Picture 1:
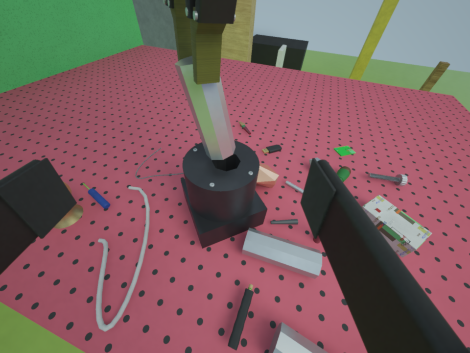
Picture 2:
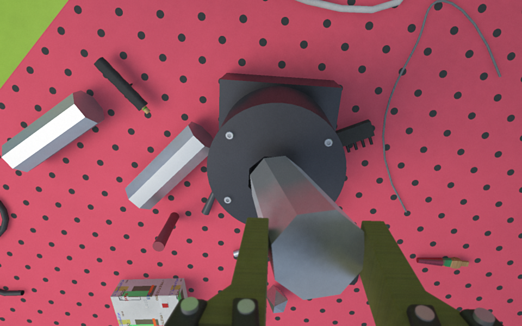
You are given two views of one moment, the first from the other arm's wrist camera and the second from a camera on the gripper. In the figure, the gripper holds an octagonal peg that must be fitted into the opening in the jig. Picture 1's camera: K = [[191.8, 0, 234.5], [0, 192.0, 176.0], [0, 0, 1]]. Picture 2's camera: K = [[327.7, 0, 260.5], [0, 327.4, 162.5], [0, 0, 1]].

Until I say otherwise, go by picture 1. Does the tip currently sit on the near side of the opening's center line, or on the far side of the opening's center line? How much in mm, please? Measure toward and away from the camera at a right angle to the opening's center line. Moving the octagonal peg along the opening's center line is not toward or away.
0.3 mm to the near side

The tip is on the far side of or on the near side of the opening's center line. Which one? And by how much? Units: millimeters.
0.3 mm to the near side

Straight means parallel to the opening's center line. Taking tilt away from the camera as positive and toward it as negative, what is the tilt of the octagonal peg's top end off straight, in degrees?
+3°

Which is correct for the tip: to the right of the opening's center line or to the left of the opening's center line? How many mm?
6.8 mm left

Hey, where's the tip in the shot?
(221, 150)

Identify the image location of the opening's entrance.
(226, 161)

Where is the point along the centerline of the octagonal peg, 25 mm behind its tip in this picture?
(216, 133)

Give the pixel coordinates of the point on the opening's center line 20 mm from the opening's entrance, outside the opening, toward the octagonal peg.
(226, 149)

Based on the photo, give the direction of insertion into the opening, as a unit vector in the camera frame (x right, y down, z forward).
[-0.04, 0.68, 0.73]

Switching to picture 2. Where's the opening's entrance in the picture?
(272, 179)

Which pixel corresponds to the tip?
(276, 182)

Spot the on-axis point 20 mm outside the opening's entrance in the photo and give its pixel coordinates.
(272, 192)

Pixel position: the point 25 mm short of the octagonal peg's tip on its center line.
(283, 193)

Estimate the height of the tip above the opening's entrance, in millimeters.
17.4

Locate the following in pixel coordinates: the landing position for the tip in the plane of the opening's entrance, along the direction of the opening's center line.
(276, 171)

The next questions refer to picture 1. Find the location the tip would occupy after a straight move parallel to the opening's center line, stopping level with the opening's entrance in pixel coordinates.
(221, 161)

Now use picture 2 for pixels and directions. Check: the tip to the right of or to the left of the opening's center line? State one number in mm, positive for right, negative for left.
+2.8
